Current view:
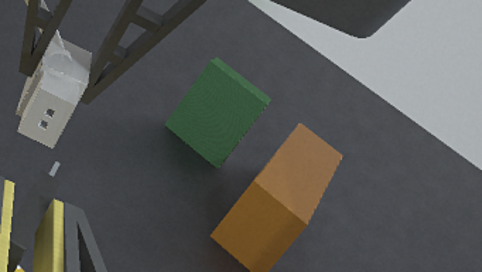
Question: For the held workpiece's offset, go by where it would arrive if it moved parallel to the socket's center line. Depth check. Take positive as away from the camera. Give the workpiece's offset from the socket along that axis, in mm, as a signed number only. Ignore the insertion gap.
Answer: +1.0
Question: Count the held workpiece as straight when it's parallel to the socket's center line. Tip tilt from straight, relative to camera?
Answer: 3.4° away from the camera.
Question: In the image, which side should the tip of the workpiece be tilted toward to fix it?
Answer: Left
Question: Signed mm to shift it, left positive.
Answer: 4.0 mm
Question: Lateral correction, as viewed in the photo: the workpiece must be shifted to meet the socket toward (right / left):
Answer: Left
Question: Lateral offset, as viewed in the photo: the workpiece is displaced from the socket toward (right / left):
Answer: Right
